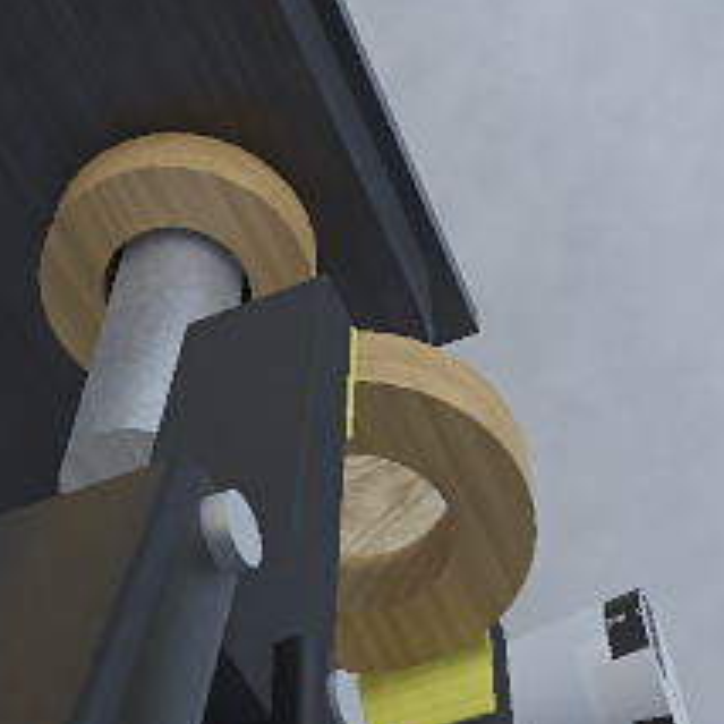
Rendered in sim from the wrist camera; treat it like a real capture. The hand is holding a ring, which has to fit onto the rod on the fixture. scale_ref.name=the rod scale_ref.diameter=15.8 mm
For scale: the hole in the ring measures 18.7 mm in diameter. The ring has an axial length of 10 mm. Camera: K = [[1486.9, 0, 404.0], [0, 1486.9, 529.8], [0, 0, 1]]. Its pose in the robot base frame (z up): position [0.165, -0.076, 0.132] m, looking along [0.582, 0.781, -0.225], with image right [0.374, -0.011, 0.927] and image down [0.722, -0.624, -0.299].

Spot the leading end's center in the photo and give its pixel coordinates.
[360, 481]
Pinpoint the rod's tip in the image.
[135, 490]
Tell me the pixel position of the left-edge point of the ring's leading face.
[191, 457]
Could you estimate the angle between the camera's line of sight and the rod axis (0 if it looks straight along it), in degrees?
38°
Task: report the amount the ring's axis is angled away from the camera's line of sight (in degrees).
33°
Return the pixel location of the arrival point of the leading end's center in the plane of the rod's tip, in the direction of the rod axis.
[361, 463]
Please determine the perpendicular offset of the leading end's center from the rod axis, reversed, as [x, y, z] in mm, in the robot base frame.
[-5.9, 0.0, -23.3]
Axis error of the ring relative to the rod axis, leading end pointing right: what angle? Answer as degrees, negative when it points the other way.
2
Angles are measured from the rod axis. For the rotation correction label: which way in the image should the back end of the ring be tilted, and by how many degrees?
Right, 2°
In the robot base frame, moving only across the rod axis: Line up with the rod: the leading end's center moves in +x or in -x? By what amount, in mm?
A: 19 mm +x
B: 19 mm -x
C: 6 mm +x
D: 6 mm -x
D
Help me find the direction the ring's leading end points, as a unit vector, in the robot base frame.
[0.06, 1.00, 0.00]
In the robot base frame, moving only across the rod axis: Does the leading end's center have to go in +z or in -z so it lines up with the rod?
-z
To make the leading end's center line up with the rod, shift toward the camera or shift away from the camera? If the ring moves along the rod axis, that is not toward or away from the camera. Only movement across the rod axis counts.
Away
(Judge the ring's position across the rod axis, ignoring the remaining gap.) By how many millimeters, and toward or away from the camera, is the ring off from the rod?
7 mm toward the camera.
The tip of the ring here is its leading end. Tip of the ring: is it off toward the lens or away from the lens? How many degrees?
Away from the lens, 3°
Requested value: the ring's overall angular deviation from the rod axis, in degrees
4°
